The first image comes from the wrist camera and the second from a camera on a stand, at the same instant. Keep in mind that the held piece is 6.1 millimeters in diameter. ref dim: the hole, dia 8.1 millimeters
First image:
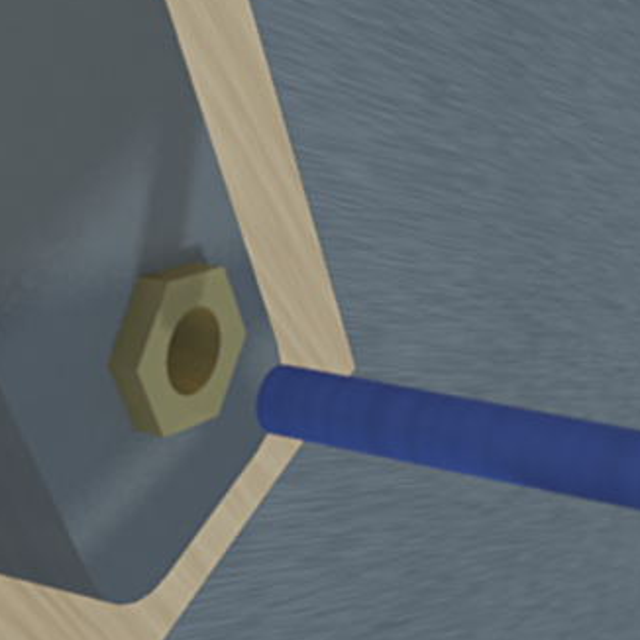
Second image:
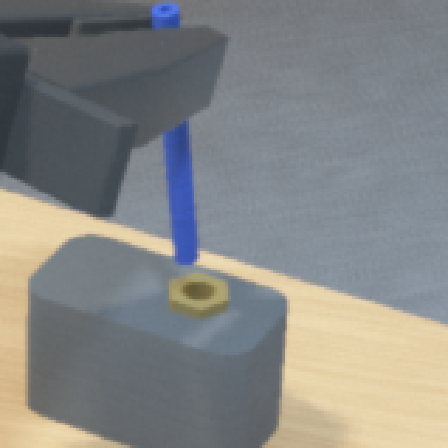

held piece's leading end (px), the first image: (279, 399)
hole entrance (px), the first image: (194, 351)
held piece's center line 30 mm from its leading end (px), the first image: (590, 460)
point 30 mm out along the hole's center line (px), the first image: (499, 413)
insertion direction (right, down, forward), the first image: [-0.94, -0.17, 0.30]
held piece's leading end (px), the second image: (186, 257)
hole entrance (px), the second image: (198, 290)
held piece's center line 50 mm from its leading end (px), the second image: (171, 78)
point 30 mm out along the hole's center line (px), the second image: (205, 186)
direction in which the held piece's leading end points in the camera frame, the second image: [0.18, 0.79, 0.59]
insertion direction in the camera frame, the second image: [0.06, 0.80, 0.60]
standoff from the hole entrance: 11.9 mm
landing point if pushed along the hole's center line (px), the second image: (184, 298)
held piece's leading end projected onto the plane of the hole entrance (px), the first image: (160, 374)

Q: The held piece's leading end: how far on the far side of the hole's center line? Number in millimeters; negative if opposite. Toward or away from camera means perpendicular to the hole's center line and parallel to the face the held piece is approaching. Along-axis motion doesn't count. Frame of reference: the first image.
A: -4.2

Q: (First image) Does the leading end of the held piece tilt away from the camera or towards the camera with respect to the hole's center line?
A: away

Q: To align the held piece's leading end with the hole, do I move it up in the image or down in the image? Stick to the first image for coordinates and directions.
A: up

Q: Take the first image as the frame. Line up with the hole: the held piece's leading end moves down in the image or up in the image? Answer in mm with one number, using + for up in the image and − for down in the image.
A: 2.6
